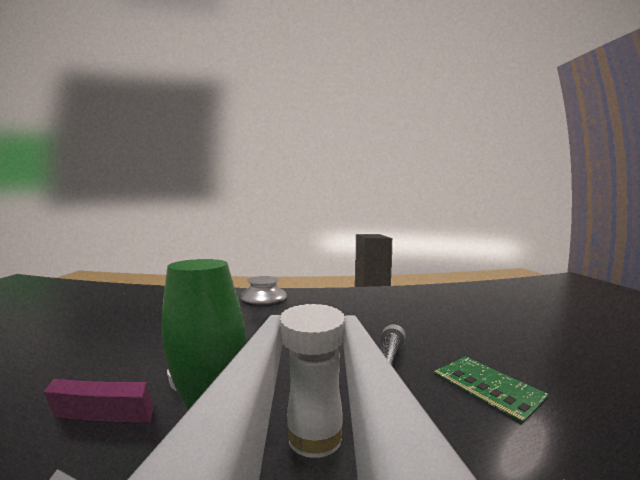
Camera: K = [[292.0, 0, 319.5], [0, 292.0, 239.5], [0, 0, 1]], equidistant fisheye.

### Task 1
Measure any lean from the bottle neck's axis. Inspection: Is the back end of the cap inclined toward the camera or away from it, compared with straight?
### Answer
The back end is inclined 5° toward the camera.
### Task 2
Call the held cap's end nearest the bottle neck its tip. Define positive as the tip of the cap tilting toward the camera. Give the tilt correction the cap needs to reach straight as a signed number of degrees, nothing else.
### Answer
5
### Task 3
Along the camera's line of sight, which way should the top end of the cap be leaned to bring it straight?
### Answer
Away from the camera
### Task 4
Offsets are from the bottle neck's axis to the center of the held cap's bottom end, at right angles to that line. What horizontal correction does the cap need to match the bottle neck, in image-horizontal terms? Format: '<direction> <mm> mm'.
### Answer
right 1.0 mm
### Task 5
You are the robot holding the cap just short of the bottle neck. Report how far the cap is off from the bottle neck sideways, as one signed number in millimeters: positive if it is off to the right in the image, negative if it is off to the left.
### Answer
-1.0 mm
